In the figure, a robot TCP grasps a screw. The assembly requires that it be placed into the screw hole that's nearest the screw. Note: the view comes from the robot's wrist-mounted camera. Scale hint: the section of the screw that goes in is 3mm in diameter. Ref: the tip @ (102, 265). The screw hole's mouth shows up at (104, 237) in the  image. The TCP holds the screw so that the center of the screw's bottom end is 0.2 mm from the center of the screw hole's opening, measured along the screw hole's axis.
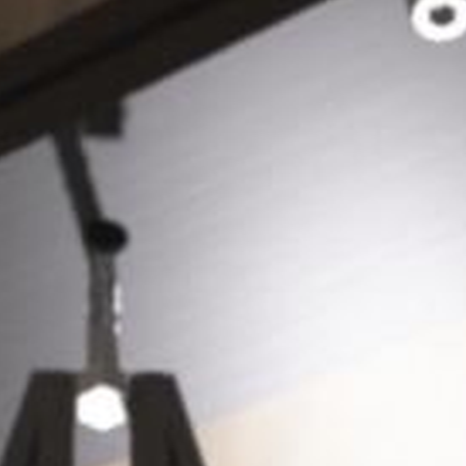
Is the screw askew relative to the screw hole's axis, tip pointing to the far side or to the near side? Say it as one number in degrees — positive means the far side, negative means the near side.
3
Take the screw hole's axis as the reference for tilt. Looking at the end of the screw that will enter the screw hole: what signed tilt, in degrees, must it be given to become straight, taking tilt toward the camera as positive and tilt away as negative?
3°
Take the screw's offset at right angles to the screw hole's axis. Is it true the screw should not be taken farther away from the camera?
Yes
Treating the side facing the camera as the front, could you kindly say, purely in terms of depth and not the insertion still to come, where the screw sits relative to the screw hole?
Behind it
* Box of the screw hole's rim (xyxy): [84, 222, 124, 252]
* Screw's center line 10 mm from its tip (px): (102, 337)
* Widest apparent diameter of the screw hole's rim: 40 px
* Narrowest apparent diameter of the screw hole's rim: 31 px
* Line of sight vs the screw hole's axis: 42°
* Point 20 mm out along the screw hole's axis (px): (100, 398)
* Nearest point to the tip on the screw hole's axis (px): (104, 239)
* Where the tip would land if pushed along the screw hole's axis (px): (102, 263)
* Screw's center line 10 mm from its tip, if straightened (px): (100, 341)
